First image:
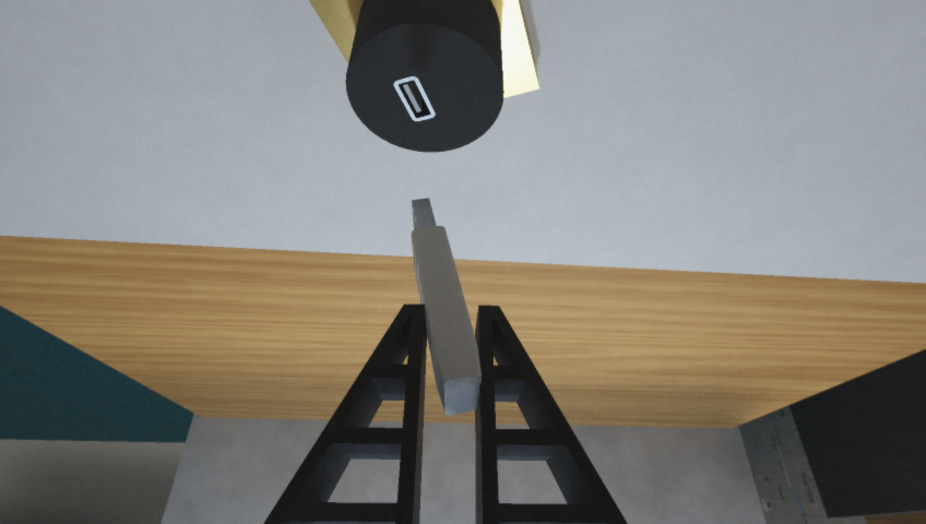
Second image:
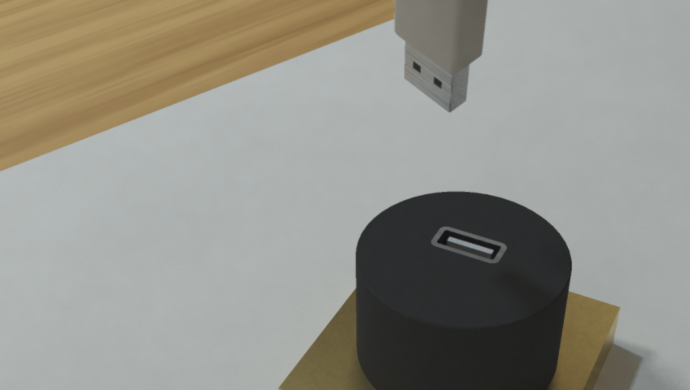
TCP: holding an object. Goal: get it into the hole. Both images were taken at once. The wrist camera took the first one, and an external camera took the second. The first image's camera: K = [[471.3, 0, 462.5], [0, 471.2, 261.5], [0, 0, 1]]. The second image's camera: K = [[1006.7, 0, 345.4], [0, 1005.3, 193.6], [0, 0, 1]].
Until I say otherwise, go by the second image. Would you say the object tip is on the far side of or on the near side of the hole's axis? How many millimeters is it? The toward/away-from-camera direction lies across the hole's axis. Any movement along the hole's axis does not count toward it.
2.8 mm to the far side
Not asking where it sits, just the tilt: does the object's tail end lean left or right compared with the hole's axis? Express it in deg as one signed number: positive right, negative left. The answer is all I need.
1
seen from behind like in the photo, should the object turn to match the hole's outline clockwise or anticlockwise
anticlockwise
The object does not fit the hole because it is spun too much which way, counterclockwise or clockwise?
clockwise
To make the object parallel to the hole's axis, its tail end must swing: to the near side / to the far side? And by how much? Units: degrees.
17° to the far side
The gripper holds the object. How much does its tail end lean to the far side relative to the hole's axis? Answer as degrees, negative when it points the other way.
-17
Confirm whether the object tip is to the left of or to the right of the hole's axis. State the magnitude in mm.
8.2 mm left
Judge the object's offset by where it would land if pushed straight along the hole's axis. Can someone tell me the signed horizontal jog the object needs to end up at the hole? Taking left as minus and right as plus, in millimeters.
+8.2 mm
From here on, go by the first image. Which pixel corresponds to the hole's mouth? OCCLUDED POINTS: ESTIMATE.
[415, 99]
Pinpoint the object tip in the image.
[421, 216]
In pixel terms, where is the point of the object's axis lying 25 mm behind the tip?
[438, 291]
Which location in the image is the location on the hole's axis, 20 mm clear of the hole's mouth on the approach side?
[410, 153]
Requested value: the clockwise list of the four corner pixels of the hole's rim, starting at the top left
[397, 84], [414, 79], [431, 114], [416, 118]
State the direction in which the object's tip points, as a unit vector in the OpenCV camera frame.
[-0.21, -0.71, 0.67]
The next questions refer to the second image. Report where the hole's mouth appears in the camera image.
[468, 244]
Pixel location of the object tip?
[434, 89]
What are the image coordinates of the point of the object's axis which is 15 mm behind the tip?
[438, 31]
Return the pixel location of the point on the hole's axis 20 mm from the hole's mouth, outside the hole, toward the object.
[474, 163]
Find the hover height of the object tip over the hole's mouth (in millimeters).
33.9
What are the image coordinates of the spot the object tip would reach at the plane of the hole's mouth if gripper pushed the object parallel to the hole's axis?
[428, 233]
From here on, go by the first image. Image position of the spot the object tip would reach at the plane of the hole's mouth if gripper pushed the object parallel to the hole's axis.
[428, 122]
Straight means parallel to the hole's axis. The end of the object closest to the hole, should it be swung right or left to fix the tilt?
It should be swung right.
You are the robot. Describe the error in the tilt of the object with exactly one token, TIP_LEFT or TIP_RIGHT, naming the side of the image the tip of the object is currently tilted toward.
TIP_LEFT
